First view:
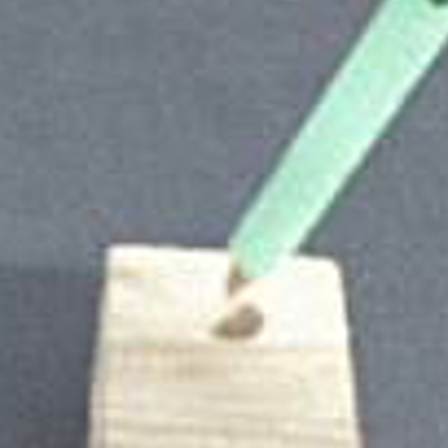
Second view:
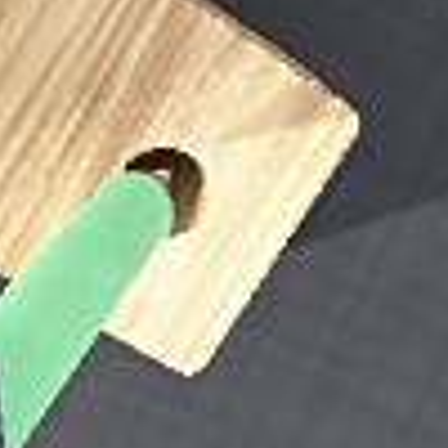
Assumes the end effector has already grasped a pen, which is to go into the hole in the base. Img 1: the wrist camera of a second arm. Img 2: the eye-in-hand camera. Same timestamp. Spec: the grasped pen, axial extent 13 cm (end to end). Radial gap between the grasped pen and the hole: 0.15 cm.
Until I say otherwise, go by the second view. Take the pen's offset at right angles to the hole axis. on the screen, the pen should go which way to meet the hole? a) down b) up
a

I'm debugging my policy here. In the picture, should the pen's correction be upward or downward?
Downward

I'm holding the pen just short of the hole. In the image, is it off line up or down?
up

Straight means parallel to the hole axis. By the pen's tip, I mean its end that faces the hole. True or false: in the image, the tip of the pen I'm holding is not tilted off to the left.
True

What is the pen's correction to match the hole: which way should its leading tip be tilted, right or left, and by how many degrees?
Left, 18 degrees

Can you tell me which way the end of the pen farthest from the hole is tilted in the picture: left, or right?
Left
